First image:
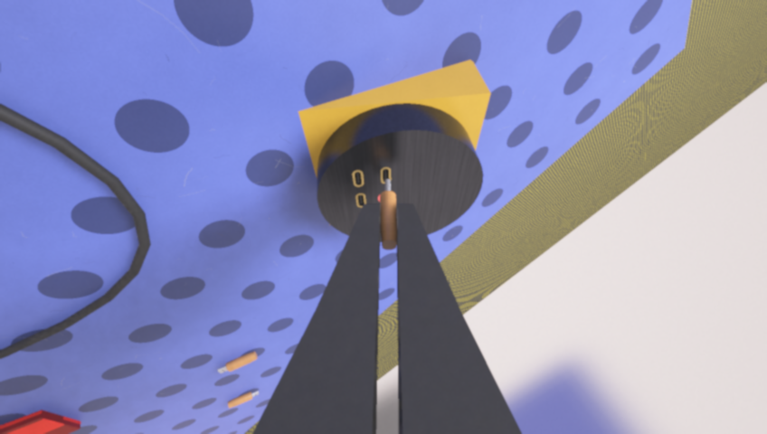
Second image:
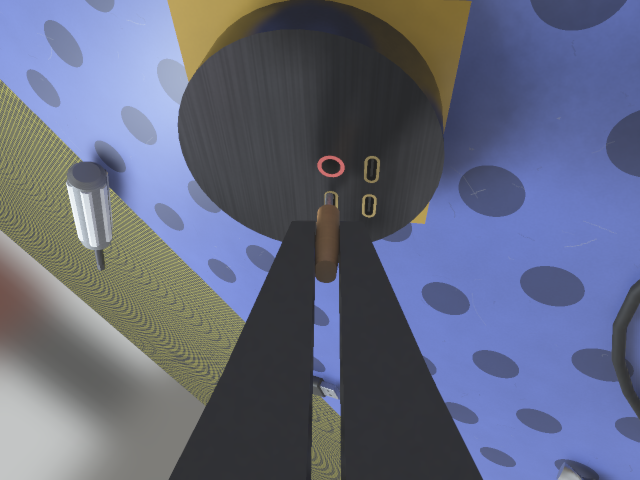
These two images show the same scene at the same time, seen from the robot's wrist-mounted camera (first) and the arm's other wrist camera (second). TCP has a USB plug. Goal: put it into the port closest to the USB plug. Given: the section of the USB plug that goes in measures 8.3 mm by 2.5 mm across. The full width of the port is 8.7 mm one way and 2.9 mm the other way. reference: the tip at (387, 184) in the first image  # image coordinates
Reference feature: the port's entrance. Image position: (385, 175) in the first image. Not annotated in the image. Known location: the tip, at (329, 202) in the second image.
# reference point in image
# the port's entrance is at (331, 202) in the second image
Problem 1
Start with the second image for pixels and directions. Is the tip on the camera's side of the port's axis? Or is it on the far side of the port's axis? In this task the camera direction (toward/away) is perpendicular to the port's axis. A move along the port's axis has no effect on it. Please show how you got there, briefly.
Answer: The second image: tip at (329, 202), port at (331, 202)
The first image: tip at (387, 184), port at (385, 175)
Let g be the gap along the axis, d the offset away from the second image's camera, and s the offset to the right in the second image
s ≈ -0.7 mm
In the second image it looks 0.1 mm out along the axis: 0.7 g + 0.71 d = 0.1
In the first image it looks 3.9 mm out along the axis: 0.72 g - 0.67 d - 0.17 s = 3.9
Solving: g = 2.8 mm, d = -2.6 mm
Answer: Camera's side
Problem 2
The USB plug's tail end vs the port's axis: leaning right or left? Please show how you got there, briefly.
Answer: Tip at (329, 202)
30 mm back along its center line: (325, 271)
If it were straight, that would be at (314, 277)
The difference has a component of 10.0 px right
At about 3.66 px/mm, that's 10.0 / 3.66 = 2.7 mm
Its tail end leans asin(2.7 / 30) = 5° that way, so its tip points left
Answer: Right
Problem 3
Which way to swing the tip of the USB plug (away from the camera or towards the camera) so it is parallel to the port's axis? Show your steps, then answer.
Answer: If it were straight, the USB plug would be seen about 44° from end-on
It's seen about 39° from end-on
Its tail end leans 44 - 39 = 5° towards the camera, so its tip points away from the camera
Answer: Towards
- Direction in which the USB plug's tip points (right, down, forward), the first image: [-0.02, -0.85, 0.52]
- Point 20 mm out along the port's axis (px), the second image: (322, 248)
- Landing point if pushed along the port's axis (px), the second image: (330, 196)
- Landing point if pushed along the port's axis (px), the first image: (386, 179)
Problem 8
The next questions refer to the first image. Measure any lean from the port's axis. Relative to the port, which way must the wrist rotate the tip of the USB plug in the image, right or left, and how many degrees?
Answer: Left, 7 degrees
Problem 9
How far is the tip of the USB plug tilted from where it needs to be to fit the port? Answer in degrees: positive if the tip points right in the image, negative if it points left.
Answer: +7°
